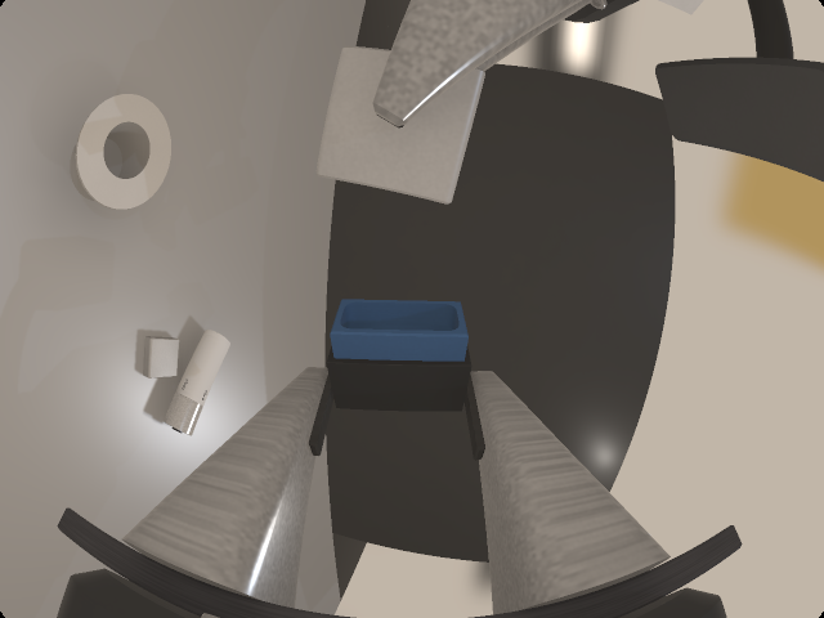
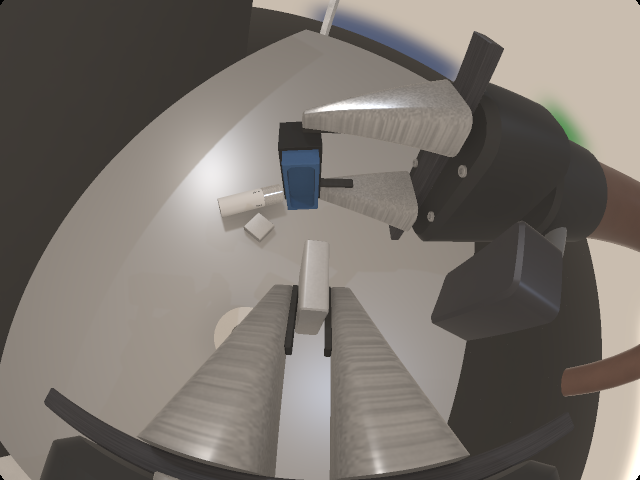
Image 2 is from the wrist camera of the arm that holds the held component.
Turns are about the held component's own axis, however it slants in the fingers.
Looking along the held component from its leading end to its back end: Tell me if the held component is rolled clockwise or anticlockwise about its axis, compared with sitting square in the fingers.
Anticlockwise

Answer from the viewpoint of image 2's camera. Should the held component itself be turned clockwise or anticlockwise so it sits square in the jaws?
Anticlockwise
